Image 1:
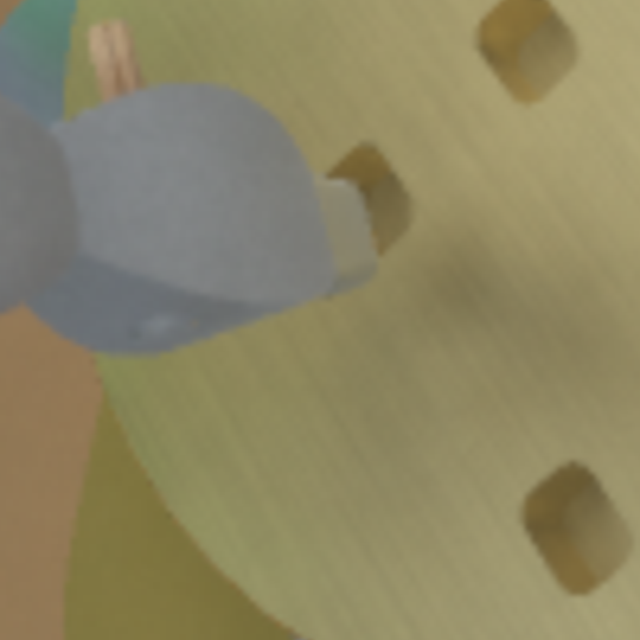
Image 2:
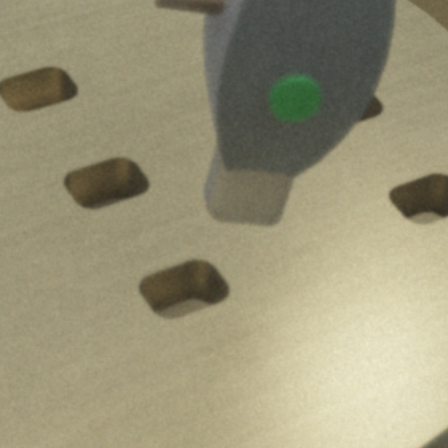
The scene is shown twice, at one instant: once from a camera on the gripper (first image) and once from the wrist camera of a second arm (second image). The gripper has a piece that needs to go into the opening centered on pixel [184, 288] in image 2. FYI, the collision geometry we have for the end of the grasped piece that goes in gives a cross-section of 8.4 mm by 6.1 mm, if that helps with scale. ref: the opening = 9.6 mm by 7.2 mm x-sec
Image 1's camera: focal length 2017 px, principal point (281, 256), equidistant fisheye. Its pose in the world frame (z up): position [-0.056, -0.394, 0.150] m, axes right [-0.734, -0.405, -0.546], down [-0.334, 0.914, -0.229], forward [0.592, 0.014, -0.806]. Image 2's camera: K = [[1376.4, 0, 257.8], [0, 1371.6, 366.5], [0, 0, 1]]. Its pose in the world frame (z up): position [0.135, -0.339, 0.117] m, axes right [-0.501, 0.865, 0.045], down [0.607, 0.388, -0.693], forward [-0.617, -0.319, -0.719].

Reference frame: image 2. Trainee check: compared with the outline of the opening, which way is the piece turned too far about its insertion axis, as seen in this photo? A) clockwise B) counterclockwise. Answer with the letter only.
A
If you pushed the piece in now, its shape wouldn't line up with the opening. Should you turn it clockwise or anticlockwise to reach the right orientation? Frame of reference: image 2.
Turn it anticlockwise.
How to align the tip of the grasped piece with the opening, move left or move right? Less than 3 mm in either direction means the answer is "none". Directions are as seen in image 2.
Left
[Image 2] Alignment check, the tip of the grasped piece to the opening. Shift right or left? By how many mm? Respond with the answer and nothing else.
Left, 5 mm
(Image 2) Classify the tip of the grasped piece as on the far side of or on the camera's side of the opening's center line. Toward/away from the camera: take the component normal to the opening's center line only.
Far side
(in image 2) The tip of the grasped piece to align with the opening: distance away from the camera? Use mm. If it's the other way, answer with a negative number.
-4
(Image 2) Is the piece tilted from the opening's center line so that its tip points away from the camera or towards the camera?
Towards
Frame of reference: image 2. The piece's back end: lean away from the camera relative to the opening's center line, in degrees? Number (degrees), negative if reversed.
5
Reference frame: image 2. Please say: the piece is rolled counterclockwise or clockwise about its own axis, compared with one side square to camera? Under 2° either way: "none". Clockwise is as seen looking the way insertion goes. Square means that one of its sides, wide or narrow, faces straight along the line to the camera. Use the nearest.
Counterclockwise
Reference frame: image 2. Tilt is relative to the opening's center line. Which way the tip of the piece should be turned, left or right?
It should be turned to the right.
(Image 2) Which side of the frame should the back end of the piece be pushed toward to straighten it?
Left
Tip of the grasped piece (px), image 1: (339, 238)
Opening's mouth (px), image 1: (365, 202)
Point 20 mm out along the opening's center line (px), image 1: (213, 150)
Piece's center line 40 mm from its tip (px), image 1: (10, 205)
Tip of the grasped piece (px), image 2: (241, 206)
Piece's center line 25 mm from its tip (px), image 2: (301, 8)
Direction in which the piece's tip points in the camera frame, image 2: [-0.24, 0.68, 0.69]
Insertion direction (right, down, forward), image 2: [-0.09, 0.64, 0.76]
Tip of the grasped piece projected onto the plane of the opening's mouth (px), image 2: (235, 267)
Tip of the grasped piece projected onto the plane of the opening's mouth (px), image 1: (407, 259)
